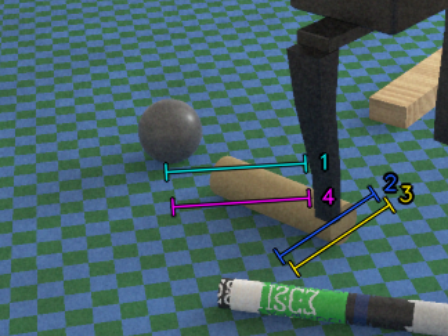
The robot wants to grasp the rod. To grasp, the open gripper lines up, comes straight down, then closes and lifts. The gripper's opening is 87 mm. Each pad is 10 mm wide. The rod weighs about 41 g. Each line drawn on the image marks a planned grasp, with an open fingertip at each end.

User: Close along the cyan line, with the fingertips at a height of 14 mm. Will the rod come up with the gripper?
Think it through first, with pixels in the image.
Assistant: Open fingertips: (166, 172) and (305, 163)
Way in: clear.
The fingers overlap it by 11 mm from their tips.
They meet a corner or a slope.
That's too steep for friction to hold.
Answer: No.
